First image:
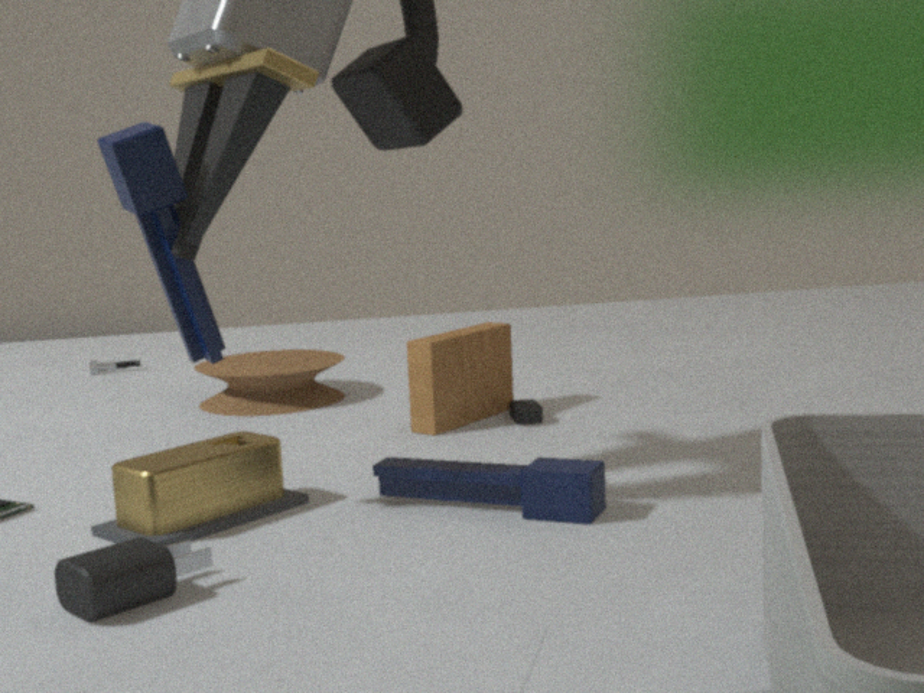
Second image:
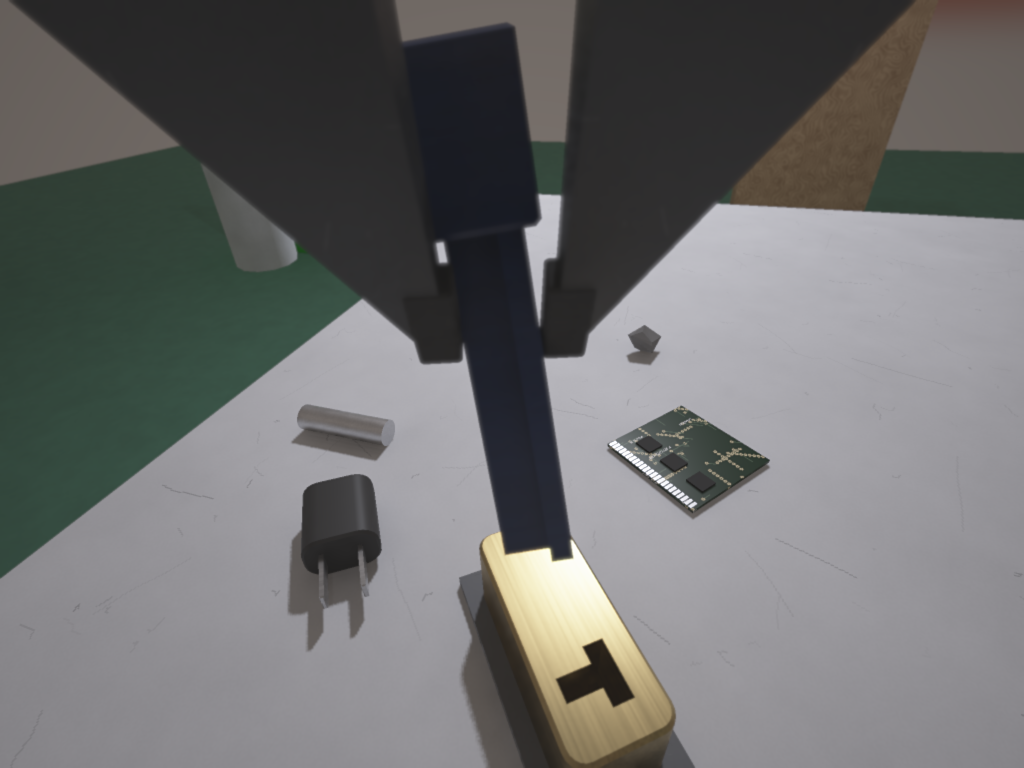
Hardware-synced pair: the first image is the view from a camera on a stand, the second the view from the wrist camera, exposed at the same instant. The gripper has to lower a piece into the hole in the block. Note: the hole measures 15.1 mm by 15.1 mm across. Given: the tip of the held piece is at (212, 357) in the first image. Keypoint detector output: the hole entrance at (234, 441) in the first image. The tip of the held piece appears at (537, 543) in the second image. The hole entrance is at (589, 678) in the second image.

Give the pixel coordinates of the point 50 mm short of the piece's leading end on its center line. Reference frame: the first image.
(168, 238)
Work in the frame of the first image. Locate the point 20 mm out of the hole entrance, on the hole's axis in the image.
(230, 393)
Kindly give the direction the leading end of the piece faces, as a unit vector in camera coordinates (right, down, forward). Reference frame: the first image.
[0.25, 0.89, 0.39]
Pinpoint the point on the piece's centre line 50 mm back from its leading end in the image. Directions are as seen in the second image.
(496, 309)
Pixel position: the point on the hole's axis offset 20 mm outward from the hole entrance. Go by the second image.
(595, 631)
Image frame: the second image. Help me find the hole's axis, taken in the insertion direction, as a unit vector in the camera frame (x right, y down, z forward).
[0.03, 0.82, 0.56]
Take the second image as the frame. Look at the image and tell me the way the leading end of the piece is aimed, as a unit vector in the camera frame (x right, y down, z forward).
[0.16, 0.94, 0.29]
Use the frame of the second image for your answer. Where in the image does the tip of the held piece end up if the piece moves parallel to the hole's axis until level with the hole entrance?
(537, 639)
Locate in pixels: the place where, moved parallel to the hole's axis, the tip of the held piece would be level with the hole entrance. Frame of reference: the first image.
(219, 451)
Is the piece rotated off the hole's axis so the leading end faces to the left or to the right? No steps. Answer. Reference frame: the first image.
right
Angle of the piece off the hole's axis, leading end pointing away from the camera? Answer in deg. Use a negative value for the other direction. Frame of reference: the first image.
12
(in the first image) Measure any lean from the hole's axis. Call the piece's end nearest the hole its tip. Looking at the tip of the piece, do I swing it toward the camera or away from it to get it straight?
Toward
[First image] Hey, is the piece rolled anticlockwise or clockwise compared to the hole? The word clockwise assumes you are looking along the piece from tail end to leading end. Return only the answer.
clockwise
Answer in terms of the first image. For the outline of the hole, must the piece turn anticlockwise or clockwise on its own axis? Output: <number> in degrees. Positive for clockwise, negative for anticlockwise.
-19
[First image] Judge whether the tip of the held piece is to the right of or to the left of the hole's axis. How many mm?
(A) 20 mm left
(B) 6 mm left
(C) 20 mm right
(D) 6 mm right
B
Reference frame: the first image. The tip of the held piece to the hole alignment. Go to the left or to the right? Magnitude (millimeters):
right, 6 mm
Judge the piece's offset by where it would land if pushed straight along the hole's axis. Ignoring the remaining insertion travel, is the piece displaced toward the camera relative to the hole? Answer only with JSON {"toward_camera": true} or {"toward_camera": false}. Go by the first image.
{"toward_camera": true}
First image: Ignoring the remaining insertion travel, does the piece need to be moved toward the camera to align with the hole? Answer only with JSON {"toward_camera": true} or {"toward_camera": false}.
{"toward_camera": false}
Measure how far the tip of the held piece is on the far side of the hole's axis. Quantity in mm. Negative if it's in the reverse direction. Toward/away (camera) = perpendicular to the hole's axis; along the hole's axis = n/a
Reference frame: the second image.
8
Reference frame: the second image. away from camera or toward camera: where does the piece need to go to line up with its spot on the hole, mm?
toward camera, 8 mm
